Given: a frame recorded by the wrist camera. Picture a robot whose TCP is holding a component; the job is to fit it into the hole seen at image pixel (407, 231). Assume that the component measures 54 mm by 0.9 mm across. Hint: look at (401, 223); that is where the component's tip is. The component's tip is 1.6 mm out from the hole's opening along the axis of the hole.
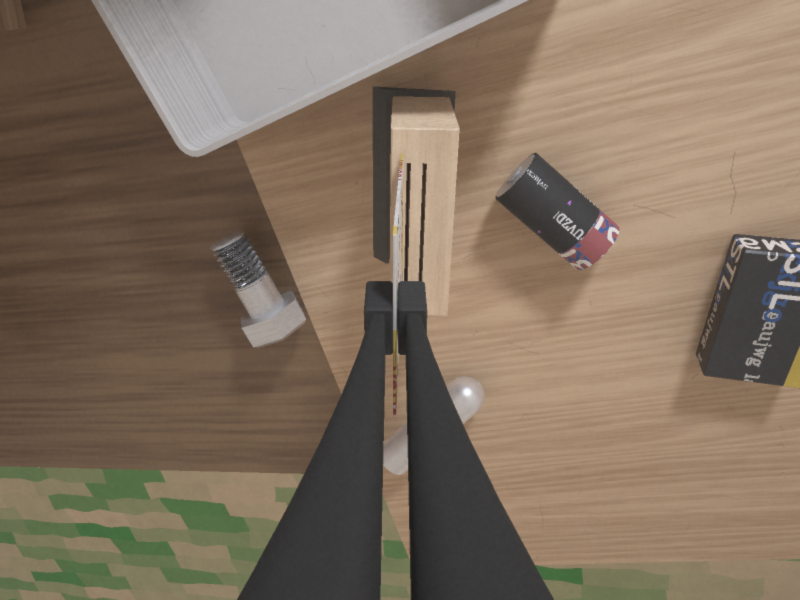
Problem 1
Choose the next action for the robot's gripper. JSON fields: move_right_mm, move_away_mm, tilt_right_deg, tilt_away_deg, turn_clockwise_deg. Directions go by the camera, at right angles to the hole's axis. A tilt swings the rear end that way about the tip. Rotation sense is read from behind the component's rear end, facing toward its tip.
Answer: {"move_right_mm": 2.0, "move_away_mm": 4.1, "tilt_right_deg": 1, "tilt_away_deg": 3, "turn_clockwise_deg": 1}
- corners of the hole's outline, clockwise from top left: (406, 164), (410, 165), (407, 290), (403, 290)
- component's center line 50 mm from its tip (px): (398, 275)
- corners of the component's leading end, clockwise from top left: (401, 156), (403, 156), (402, 283), (400, 283)
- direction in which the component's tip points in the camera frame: [0.03, -0.45, 0.89]
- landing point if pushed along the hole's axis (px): (401, 221)
